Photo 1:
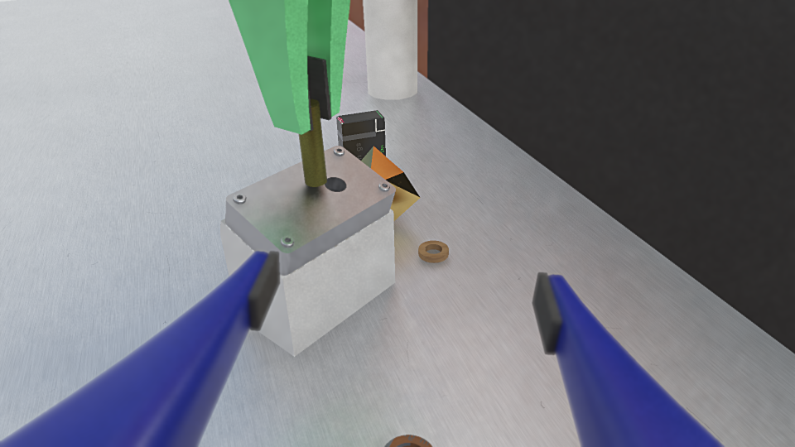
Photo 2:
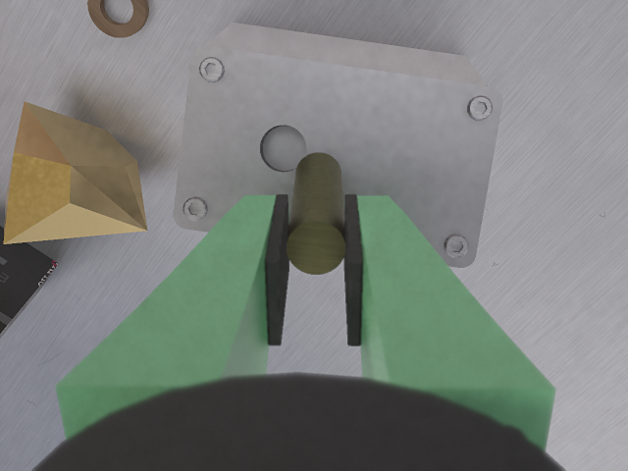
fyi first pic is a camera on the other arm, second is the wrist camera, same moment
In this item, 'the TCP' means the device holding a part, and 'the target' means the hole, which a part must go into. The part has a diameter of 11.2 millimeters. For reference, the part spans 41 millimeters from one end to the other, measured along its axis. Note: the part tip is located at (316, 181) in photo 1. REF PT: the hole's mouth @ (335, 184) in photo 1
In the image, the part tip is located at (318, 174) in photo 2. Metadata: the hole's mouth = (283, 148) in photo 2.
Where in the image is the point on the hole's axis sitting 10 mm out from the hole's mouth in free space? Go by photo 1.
(338, 169)
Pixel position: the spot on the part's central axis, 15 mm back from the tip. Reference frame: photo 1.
(312, 154)
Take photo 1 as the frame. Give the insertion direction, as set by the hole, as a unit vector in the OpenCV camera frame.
[-0.22, 0.70, 0.67]
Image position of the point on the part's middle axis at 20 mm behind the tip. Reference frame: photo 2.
(317, 205)
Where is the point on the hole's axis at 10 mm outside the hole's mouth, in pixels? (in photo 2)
(280, 148)
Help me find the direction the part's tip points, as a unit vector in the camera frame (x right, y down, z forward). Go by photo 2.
[0.02, -0.42, 0.91]
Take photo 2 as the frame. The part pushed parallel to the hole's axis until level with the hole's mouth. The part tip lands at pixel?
(318, 173)
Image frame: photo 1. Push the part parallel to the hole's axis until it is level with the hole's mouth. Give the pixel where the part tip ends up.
(315, 186)
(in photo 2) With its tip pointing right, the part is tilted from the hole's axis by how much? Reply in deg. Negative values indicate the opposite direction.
0
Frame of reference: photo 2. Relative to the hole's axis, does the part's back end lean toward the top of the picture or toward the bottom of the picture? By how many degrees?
17 degrees down
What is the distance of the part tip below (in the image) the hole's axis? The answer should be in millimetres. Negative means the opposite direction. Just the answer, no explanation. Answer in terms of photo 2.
6
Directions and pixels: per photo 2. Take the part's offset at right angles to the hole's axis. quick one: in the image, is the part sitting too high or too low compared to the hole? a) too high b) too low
b
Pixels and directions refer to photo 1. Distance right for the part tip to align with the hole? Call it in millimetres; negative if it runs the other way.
10
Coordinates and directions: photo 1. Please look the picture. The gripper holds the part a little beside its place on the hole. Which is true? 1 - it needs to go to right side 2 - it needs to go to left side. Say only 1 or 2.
1
